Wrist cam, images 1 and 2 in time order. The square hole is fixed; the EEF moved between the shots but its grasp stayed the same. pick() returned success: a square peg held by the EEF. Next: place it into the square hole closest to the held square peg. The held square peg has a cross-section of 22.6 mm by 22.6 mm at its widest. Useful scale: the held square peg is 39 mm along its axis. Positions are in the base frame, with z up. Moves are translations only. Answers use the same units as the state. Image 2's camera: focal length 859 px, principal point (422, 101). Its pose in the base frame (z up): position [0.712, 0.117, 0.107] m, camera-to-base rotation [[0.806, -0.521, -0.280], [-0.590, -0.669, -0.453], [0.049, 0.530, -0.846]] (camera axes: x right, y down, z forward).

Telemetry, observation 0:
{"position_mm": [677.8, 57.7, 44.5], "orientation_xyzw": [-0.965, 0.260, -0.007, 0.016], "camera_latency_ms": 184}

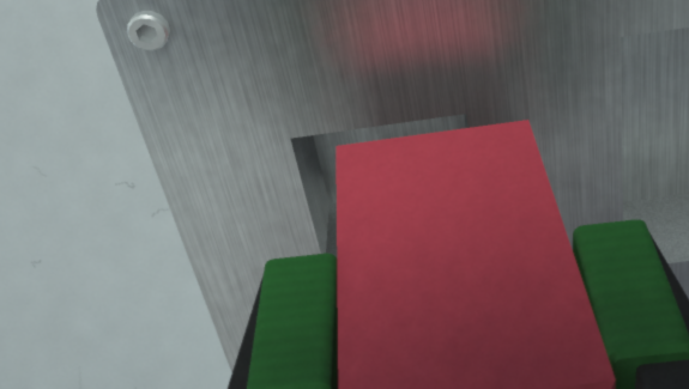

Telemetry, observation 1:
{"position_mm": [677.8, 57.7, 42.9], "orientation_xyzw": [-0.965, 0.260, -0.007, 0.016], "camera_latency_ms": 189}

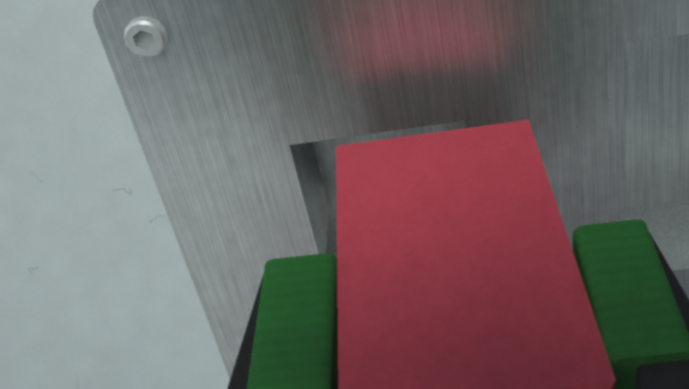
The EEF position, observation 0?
[677.8, 57.7, 44.5]
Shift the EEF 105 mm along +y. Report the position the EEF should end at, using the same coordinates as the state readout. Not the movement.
[677.8, 162.7, 42.9]
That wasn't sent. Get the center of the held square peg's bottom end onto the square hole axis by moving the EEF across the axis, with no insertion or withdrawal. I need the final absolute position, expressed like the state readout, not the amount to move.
[669.6, 56.6, 42.9]
